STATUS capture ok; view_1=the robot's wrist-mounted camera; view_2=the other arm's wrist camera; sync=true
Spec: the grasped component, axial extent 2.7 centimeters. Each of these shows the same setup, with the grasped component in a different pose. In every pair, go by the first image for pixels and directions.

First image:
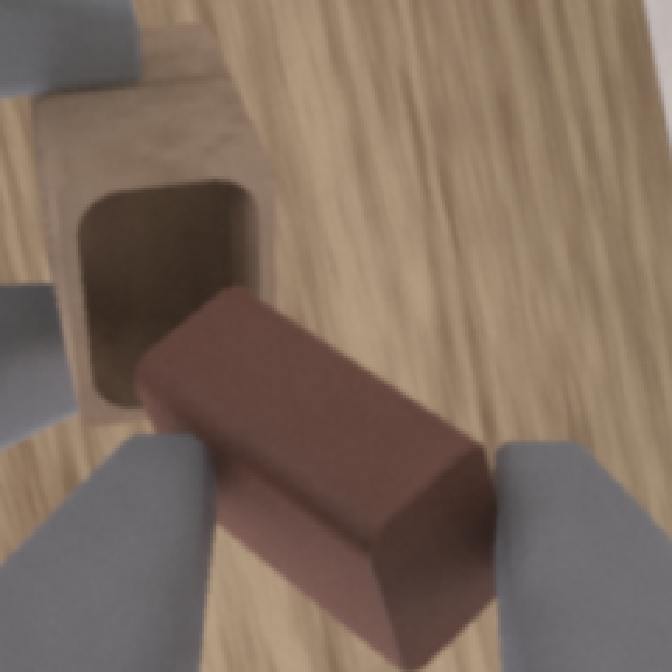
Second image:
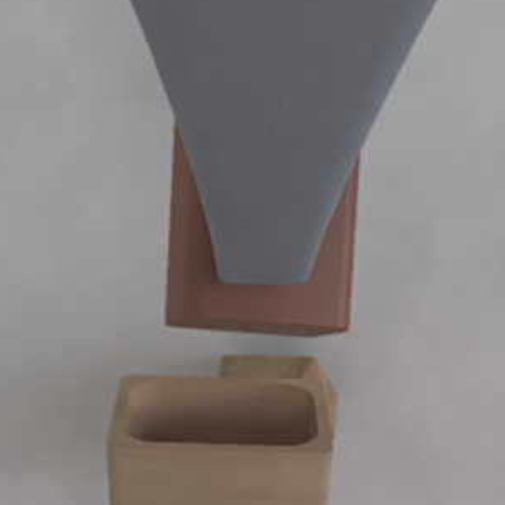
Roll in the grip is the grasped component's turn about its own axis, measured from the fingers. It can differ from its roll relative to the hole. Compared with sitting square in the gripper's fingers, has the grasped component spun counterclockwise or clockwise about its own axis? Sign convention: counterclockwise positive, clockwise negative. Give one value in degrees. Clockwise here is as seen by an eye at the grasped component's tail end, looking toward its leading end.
16
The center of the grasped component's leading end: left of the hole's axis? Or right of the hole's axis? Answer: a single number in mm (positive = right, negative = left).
0.7
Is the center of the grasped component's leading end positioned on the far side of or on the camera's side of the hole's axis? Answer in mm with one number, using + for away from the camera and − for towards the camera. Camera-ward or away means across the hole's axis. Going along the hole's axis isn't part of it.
3.9
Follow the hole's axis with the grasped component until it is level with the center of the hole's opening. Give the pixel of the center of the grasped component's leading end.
(192, 331)

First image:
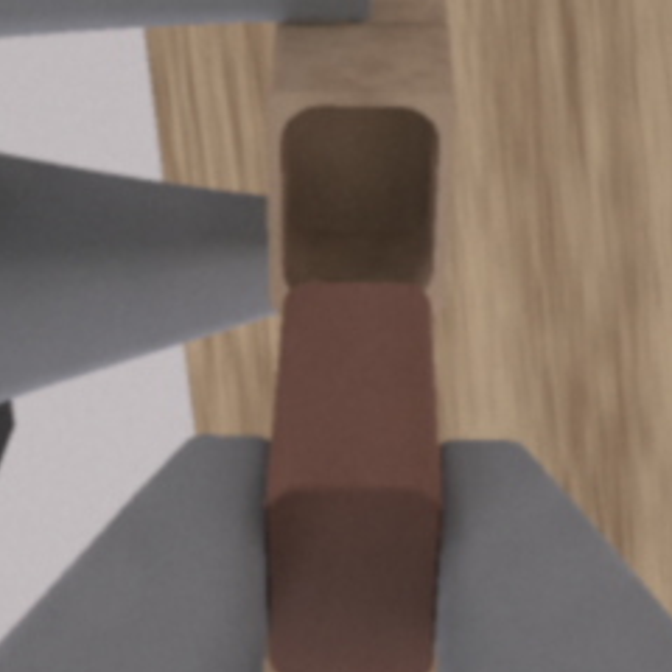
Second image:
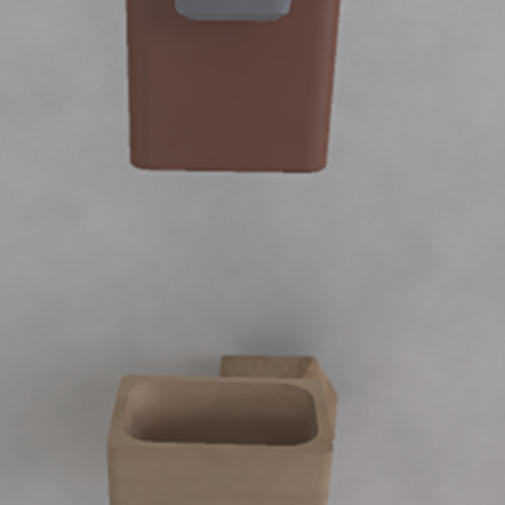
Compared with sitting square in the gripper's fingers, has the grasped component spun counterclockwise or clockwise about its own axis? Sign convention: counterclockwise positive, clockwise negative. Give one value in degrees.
0
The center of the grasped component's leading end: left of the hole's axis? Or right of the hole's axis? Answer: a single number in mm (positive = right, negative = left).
0.0
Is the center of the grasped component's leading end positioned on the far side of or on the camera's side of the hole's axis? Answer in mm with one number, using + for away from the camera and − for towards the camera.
0.0
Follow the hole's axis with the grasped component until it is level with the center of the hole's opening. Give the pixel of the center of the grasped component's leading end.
(358, 209)
